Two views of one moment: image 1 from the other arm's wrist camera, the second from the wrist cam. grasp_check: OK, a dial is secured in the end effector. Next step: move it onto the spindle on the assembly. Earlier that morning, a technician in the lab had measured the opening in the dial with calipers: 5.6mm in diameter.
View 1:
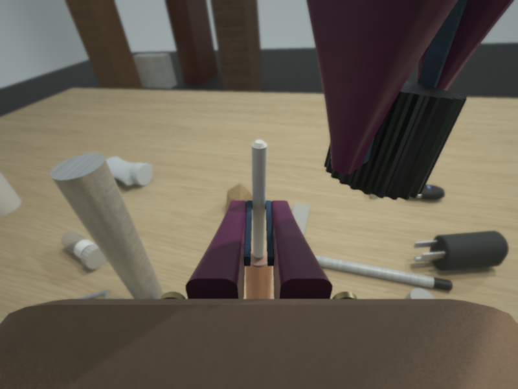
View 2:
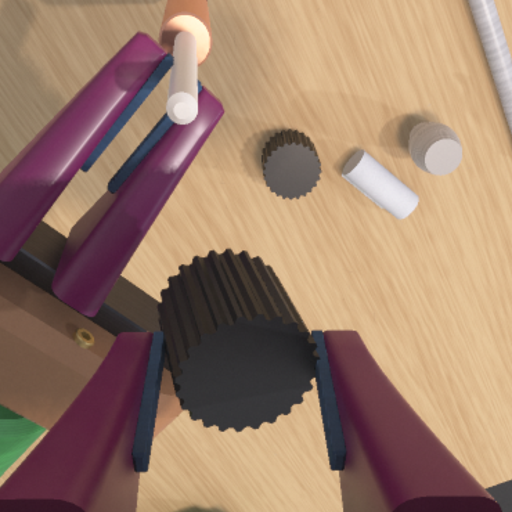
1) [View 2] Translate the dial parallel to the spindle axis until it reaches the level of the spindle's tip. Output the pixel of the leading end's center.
(220, 298)
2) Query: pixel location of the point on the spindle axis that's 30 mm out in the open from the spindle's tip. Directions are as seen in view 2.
(178, 181)
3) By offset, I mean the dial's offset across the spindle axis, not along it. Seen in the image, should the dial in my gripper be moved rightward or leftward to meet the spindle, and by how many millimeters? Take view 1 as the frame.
Leftward, 33.5 mm
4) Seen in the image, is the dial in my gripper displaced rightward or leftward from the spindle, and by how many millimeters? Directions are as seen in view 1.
Rightward, 33.5 mm
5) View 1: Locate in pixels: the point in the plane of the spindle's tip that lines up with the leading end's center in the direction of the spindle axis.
(369, 182)
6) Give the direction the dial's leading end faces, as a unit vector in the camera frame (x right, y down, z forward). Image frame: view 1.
[-0.13, 0.86, 0.50]
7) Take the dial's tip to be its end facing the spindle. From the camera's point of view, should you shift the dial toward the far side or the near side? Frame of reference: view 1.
The far side
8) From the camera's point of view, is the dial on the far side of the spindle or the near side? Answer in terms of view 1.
The near side
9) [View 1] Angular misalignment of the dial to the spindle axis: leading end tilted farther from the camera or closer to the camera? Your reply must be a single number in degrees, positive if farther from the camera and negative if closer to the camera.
-8.4
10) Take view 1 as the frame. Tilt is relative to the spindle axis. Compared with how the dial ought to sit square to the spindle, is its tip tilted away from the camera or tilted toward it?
Toward it
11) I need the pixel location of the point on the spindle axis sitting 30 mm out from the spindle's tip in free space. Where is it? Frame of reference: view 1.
(260, 40)
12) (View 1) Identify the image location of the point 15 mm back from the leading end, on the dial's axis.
(391, 118)
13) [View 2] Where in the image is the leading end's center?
(220, 305)
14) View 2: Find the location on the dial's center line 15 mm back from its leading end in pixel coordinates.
(238, 350)
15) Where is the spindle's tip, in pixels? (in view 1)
(259, 141)
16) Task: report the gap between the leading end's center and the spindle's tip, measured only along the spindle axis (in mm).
2.3
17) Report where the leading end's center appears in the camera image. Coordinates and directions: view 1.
(371, 174)
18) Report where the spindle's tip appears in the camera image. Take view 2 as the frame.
(182, 110)
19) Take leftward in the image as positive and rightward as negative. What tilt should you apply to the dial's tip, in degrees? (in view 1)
-5.5°
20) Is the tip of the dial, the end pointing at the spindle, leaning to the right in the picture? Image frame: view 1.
No
